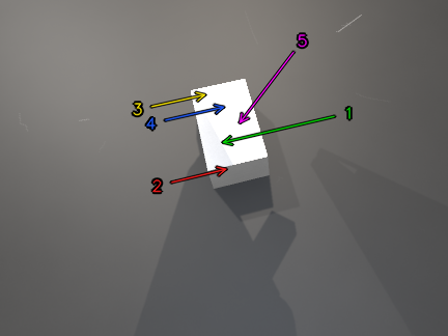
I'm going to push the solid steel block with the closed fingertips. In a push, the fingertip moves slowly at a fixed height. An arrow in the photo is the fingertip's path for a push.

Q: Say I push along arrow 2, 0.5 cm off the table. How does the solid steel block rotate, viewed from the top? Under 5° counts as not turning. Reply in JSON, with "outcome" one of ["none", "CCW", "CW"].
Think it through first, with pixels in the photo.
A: The push goes from [171, 182] to [225, 169].
In the photo, it goes mostly right.
The center of mass is at [229, 132]. Projected to the push's height, it's at [230, 137].
The push's line passes below the center of mass.
Pushing right, below the center of mass, turns it counterclockwise.
Answer: {"outcome": "CCW"}
